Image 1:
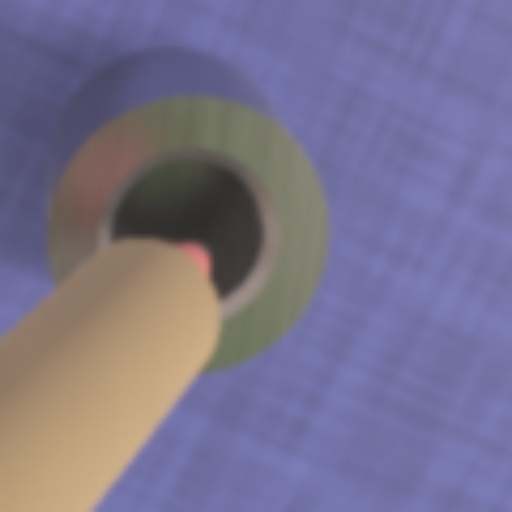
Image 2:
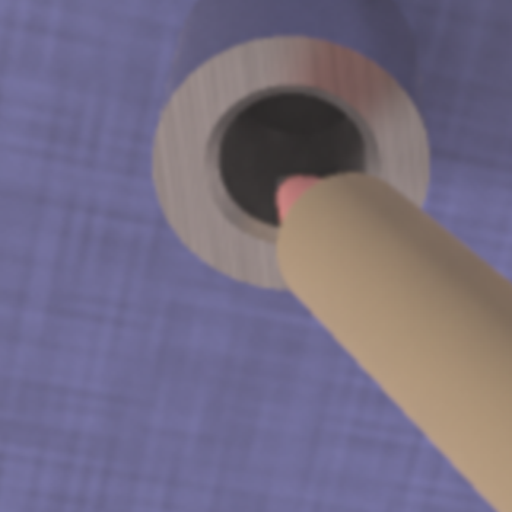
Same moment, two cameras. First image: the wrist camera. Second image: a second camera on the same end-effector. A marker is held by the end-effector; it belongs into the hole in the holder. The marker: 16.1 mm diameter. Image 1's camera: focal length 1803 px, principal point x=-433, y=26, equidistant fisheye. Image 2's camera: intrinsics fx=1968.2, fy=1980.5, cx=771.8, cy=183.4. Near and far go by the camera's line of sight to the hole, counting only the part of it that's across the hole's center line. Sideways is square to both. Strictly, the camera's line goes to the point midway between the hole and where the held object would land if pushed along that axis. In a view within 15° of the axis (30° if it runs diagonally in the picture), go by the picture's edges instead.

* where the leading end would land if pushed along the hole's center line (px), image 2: x=283, y=167
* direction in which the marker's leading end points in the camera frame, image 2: [-0.50, -0.27, 0.83]
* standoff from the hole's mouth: 5.0 mm
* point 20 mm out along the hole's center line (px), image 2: x=289, y=229
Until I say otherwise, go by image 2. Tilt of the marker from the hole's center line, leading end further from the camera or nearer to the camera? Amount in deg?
further, 6°
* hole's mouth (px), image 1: x=189, y=238
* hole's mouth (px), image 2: x=293, y=166
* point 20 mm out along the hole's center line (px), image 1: x=203, y=285
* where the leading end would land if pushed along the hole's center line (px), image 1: x=198, y=239
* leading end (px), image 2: x=282, y=181
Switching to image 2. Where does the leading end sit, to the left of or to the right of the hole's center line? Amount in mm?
left, 1.1 mm
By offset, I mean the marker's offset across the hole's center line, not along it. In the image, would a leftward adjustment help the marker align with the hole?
No
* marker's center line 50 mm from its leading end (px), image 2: x=426, y=315
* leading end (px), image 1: x=202, y=250
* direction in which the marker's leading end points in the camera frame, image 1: [0.55, -0.15, 0.82]
